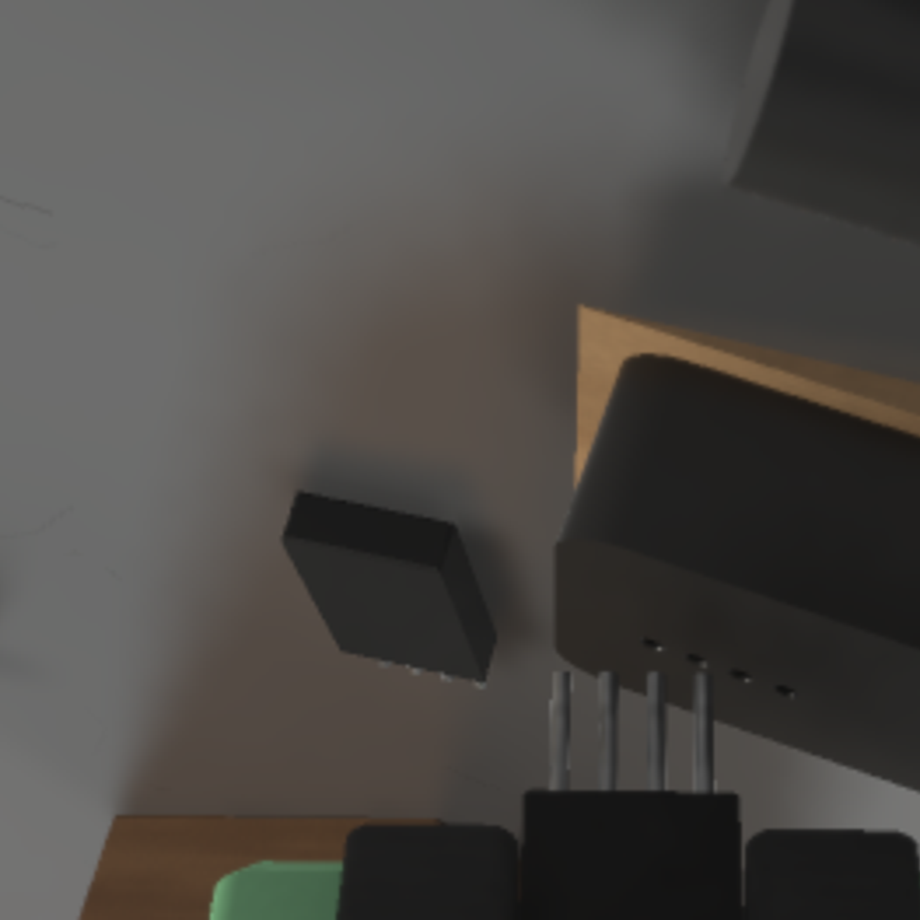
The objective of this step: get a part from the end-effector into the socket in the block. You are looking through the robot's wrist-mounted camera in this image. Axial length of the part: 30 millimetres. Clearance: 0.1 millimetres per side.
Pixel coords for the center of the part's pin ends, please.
(632, 674)
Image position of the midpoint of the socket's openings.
(718, 667)
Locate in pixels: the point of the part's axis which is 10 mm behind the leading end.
(631, 871)
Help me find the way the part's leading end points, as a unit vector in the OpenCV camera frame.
[0.02, -0.84, 0.55]
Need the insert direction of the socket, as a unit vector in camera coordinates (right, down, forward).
[0.33, -0.78, 0.53]
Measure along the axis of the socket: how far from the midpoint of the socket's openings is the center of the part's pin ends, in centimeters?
0.3 cm
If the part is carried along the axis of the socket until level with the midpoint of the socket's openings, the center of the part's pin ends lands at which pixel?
(648, 628)
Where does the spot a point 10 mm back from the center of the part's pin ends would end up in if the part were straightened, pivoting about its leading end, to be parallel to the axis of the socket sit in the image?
(570, 859)
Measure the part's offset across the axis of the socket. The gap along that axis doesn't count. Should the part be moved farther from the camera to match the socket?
Yes
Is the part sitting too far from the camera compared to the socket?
No
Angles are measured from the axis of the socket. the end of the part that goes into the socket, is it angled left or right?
left
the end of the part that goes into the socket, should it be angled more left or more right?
right
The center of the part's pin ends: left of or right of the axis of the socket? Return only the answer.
left
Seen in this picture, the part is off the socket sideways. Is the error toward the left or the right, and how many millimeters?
Toward the left, 4 mm
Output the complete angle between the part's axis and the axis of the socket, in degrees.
18°
